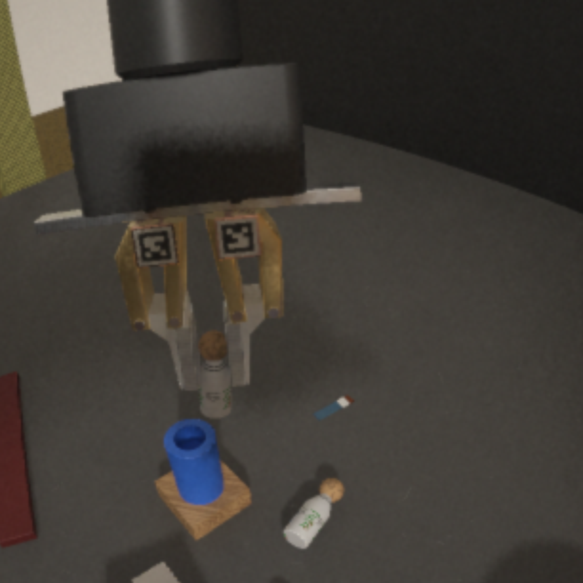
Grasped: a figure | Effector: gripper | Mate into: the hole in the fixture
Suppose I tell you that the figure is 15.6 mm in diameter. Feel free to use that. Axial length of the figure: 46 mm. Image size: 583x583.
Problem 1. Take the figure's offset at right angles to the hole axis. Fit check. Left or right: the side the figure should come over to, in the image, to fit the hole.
Left

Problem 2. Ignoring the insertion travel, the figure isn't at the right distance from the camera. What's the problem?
It's too far from the camera.

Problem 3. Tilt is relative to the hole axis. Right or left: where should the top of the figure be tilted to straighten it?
left

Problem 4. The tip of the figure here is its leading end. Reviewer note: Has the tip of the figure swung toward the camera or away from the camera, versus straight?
The tip has swung 4° toward the camera.

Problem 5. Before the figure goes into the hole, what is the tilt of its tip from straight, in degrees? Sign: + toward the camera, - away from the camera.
+4°
